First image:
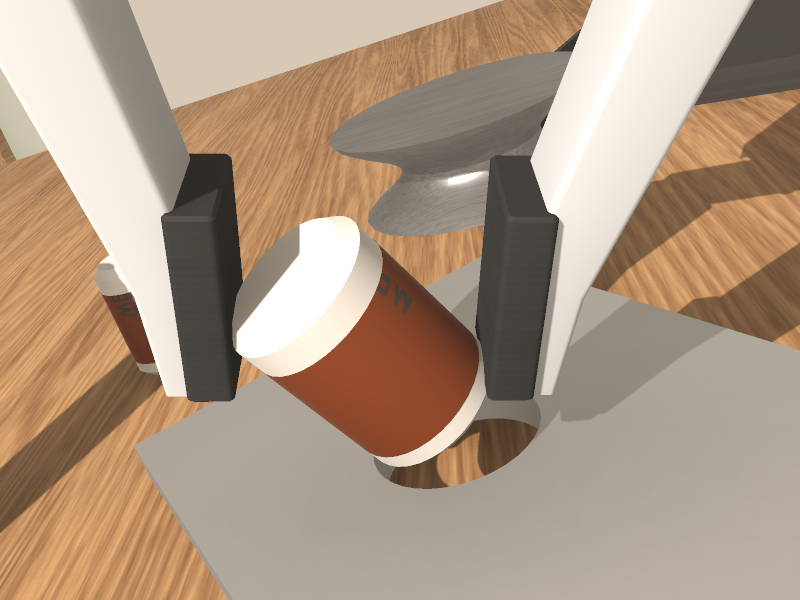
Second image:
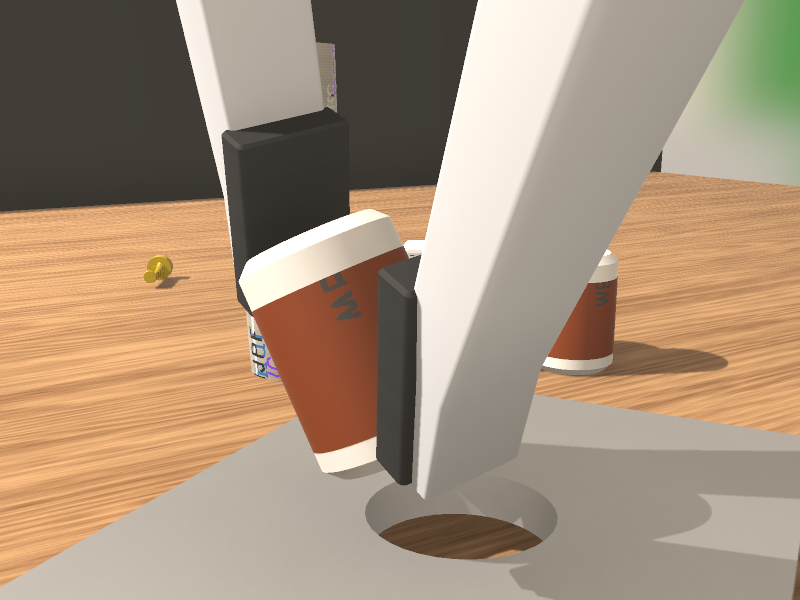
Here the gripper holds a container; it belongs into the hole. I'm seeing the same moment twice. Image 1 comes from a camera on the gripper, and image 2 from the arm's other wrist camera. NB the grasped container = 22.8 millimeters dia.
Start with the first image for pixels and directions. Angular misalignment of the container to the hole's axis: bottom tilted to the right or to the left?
Right
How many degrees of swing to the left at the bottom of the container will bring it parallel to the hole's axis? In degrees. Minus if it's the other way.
24
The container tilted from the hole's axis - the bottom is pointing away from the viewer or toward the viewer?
Away
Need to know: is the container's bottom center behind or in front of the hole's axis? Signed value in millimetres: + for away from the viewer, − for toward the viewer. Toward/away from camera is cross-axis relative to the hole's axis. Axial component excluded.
-10
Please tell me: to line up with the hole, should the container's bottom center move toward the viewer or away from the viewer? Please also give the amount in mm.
Away, 10 mm
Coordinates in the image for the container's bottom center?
x=434, y=404
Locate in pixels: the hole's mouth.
x=455, y=432
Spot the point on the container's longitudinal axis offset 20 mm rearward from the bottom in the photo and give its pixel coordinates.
x=345, y=328
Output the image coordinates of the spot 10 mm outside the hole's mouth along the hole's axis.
x=437, y=381
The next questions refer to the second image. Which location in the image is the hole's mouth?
x=460, y=511
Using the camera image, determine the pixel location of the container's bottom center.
x=402, y=448
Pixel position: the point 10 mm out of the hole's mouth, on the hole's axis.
x=461, y=447
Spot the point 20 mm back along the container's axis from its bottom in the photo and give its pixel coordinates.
x=344, y=317
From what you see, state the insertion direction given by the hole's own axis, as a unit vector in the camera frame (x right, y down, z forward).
[0.00, 0.97, 0.23]
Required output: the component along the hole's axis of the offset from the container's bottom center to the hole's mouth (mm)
12 mm
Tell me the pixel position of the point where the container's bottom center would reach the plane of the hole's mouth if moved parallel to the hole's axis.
x=402, y=528
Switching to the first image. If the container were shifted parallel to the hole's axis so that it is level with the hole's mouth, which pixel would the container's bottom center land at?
x=457, y=469
